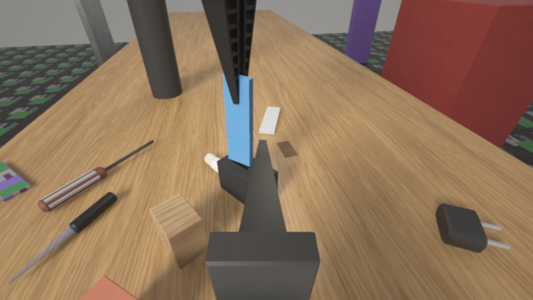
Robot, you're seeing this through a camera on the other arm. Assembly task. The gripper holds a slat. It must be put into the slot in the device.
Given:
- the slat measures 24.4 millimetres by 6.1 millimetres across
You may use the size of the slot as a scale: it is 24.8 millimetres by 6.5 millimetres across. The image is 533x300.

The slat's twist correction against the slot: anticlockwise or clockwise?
The twist correction is clockwise.
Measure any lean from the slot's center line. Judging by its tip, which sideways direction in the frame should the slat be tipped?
Right
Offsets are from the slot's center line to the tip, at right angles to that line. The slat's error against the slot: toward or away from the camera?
Toward
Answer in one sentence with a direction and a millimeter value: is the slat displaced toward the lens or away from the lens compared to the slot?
It is displaced 4 mm toward the lens.
